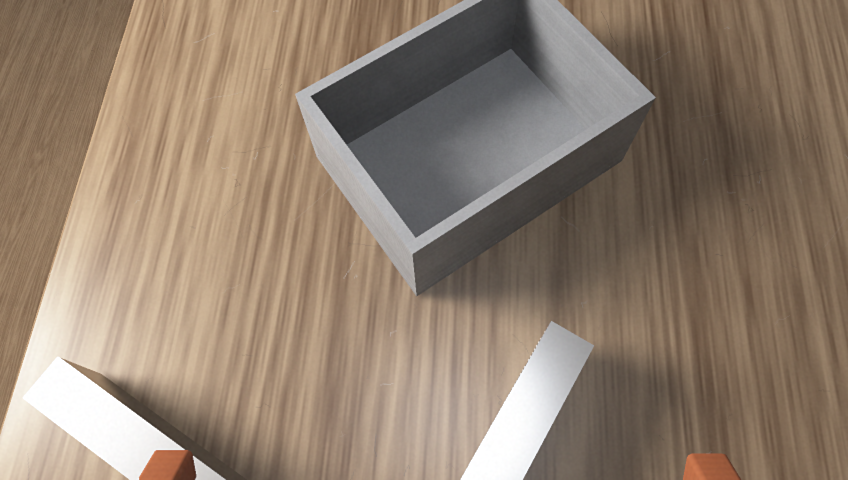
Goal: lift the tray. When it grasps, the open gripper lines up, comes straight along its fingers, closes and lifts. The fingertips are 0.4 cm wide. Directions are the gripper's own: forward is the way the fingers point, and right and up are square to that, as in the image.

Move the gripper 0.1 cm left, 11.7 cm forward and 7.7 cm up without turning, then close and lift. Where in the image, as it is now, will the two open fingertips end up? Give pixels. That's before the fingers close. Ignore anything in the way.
[285, 20] and [583, 18]

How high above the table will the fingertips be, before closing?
7.3 cm

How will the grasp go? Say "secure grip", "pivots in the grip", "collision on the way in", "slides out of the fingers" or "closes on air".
closes on air

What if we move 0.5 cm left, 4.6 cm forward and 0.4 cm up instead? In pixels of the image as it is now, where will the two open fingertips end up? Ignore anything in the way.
[236, 328] and [603, 329]

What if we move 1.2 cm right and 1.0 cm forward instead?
[269, 429] and [724, 432]

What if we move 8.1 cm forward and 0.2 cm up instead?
[285, 277] and [591, 278]

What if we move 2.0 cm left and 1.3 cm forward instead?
[125, 421] and [568, 424]

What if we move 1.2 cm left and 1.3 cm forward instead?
[161, 420] and [604, 423]

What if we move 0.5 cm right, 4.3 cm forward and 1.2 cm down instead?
[278, 385] and [639, 387]
